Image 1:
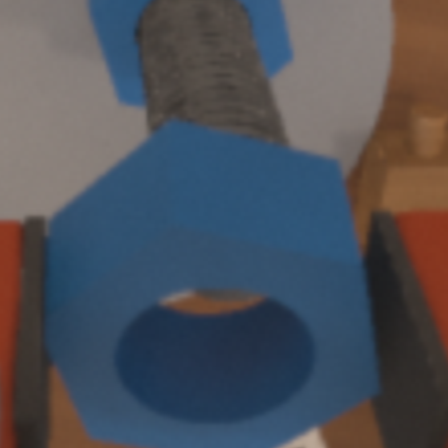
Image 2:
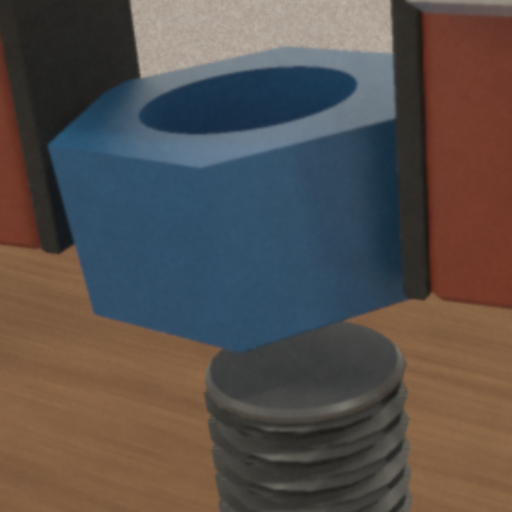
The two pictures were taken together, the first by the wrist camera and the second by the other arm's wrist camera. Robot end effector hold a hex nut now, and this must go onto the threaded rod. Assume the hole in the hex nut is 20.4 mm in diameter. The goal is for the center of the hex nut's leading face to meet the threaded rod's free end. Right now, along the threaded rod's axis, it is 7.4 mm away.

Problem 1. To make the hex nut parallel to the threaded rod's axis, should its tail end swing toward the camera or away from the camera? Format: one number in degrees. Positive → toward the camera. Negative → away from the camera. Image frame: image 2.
0
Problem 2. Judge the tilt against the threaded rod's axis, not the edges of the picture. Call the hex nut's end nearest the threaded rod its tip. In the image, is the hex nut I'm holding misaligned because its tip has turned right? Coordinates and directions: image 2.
Yes
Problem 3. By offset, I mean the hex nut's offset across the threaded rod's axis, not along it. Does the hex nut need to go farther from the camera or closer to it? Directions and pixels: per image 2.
Closer to the camera, by 7.2 mm.
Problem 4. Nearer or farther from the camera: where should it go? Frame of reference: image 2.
nearer
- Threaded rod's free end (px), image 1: [239, 247]
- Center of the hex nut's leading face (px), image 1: [210, 249]
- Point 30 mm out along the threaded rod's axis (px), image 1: [275, 432]
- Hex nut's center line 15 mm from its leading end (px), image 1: [214, 346]
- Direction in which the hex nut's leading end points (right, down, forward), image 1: [0.08, -0.63, 0.77]
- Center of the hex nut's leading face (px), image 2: [279, 262]
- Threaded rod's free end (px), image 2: [304, 361]
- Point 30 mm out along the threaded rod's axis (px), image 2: [277, 52]
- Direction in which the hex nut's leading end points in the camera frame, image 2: [0.11, 0.89, 0.45]
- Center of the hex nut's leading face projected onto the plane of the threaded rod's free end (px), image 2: [285, 329]
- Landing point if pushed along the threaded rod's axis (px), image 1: [203, 210]
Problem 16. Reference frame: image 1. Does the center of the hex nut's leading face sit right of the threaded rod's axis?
No
